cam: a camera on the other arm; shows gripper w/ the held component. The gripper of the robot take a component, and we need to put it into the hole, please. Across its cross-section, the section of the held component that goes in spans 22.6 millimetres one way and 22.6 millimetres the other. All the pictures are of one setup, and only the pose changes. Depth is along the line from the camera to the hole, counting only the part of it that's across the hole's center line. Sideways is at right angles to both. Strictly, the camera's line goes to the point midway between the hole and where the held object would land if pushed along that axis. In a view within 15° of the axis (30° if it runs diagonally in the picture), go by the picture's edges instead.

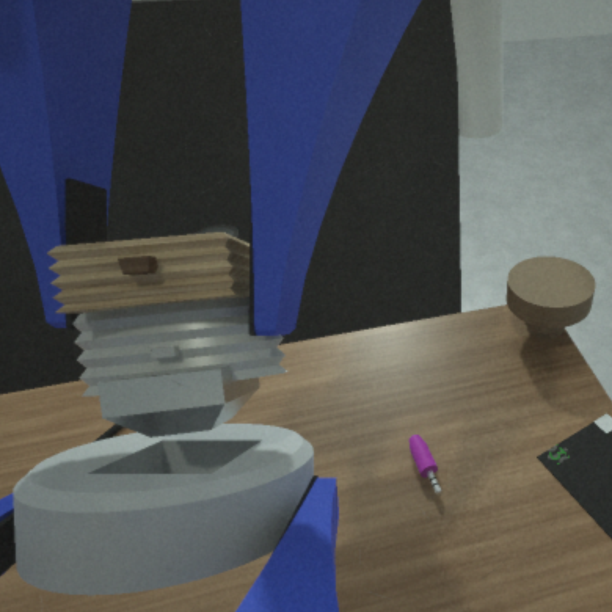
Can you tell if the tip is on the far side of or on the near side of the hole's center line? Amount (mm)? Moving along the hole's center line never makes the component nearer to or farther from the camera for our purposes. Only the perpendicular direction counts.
Far side, 3 mm
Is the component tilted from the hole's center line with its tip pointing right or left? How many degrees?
Right, 5 degrees
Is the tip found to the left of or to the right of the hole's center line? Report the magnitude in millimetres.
Right, 2 mm
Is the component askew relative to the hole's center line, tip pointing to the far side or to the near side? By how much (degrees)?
Near side, 3 degrees
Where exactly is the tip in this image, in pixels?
(193, 427)
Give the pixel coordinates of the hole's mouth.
(184, 455)

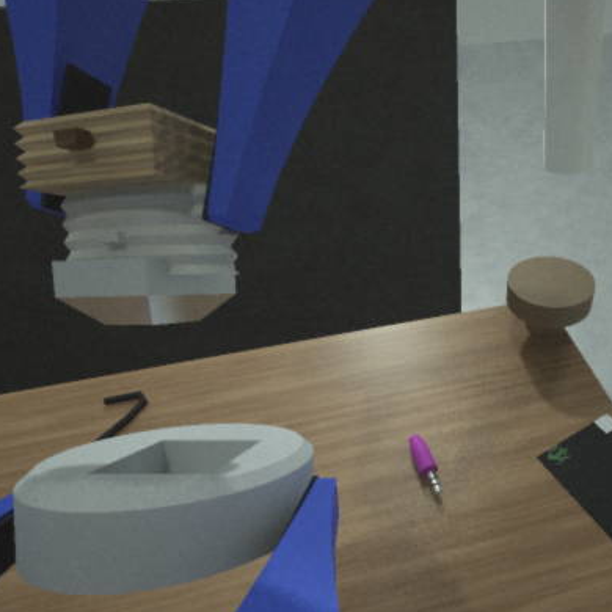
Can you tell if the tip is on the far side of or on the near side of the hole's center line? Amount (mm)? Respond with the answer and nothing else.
Far side, 4 mm
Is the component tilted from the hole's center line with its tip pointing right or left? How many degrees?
Right, 2 degrees
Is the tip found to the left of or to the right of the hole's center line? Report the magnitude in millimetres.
Left, 5 mm
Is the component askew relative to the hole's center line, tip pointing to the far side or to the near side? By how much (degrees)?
Far side, 1 degree
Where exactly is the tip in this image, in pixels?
(154, 322)
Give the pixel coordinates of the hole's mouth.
(184, 455)

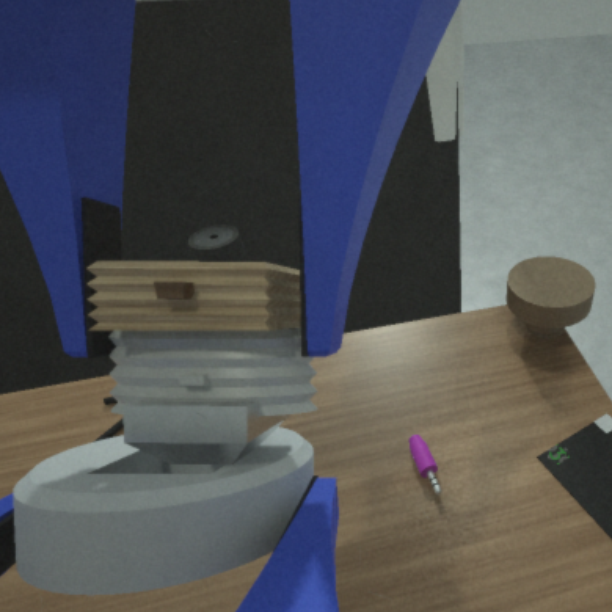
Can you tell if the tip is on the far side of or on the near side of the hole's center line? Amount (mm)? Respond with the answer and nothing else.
Near side, 5 mm
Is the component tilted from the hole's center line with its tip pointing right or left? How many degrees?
0 degrees
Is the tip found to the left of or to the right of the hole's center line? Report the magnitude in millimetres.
Right, 6 mm
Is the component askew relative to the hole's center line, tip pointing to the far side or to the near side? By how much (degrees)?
0 degrees
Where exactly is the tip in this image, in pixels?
(216, 455)
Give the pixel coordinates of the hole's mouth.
(184, 455)

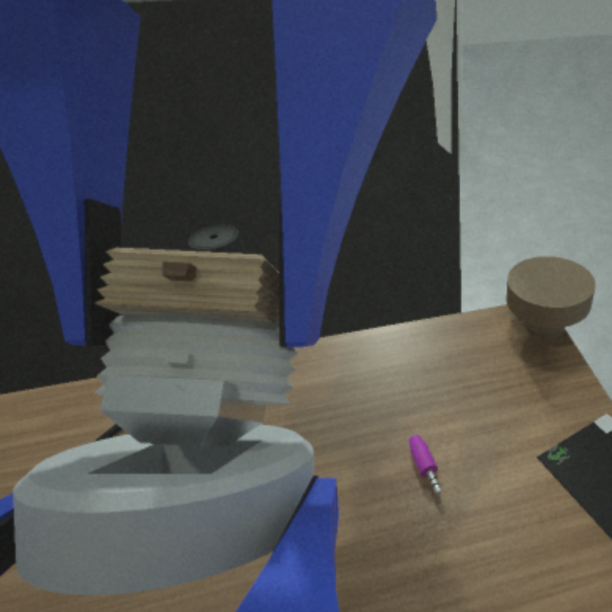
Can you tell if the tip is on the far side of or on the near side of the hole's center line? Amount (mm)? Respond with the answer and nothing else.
0 mm
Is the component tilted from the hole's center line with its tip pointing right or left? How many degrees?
Left, 10 degrees
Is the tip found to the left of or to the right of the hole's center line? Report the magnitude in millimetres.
0 mm
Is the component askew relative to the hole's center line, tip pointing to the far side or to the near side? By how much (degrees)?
Near side, 13 degrees
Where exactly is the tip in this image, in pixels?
(185, 445)
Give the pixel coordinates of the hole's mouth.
(184, 455)

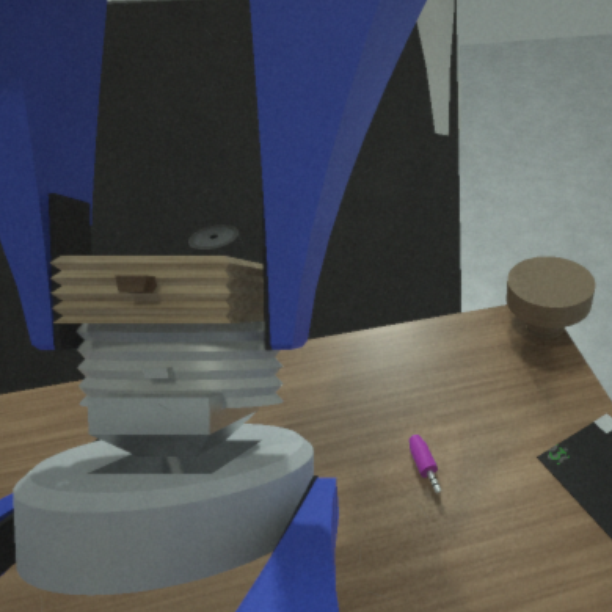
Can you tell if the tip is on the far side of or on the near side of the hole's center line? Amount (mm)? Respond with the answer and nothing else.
0 mm
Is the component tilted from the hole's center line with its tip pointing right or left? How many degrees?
0 degrees
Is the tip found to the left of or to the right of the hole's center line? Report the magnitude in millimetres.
0 mm
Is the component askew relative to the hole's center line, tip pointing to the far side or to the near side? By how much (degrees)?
0 degrees
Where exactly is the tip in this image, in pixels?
(183, 447)
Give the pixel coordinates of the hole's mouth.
(184, 455)

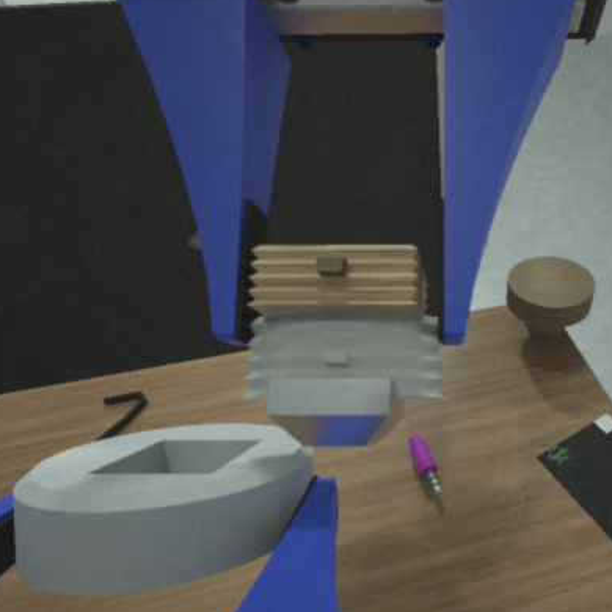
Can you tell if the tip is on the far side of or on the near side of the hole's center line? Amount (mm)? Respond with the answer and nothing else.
Near side, 15 mm
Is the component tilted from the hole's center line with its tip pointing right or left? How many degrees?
Left, 5 degrees
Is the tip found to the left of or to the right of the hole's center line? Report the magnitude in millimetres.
Right, 30 mm
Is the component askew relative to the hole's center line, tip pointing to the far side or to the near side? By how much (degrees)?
Near side, 13 degrees
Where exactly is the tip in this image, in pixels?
(341, 445)
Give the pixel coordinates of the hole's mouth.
(184, 455)
